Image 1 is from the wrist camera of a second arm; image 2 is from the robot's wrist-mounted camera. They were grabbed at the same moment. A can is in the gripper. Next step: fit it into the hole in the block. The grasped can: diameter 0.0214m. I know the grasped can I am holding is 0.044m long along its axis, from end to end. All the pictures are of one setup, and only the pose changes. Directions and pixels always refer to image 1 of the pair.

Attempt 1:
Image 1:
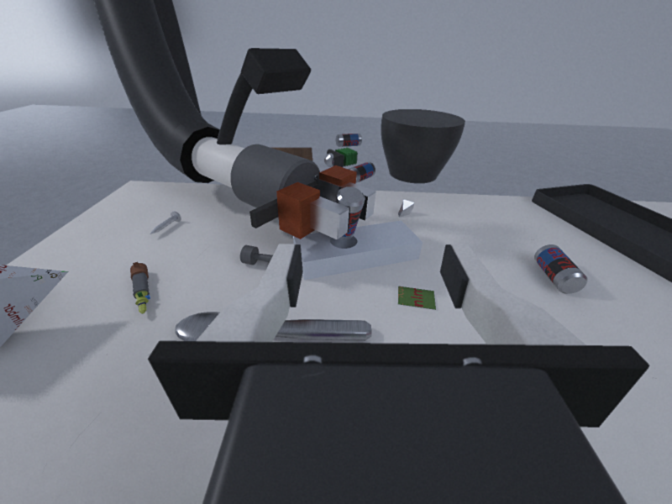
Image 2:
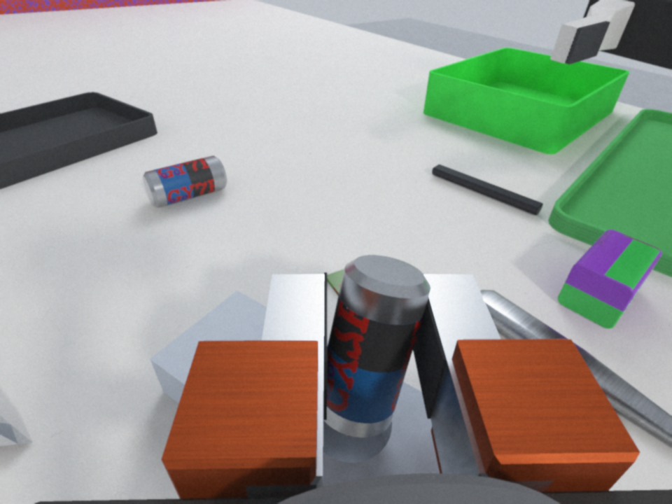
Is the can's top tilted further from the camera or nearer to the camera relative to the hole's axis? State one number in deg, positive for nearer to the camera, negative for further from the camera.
+18
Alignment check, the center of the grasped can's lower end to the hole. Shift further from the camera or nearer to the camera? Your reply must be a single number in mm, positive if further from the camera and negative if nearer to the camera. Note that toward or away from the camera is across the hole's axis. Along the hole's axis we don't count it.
-1

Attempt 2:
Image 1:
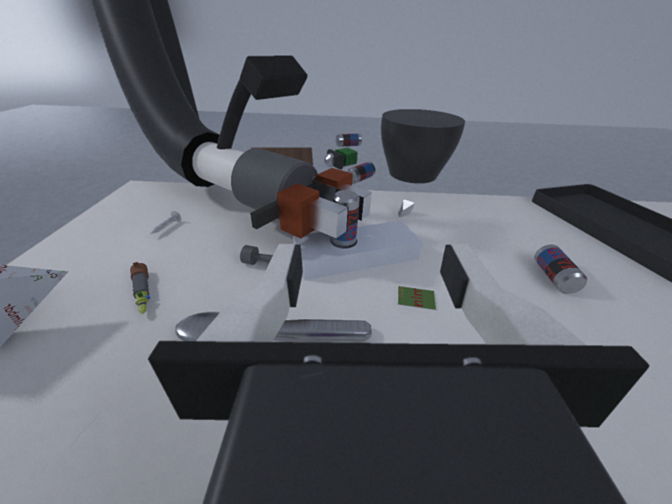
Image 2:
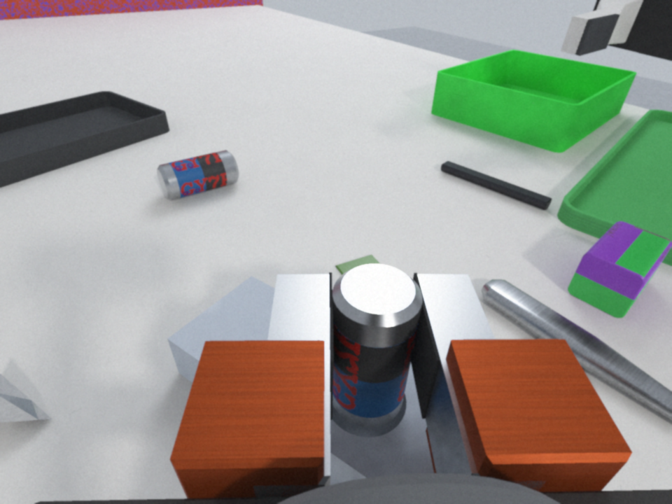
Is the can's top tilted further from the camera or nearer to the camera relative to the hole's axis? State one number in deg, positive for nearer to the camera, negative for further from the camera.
0
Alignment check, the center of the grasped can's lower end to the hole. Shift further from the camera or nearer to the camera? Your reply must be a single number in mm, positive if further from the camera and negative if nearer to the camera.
0
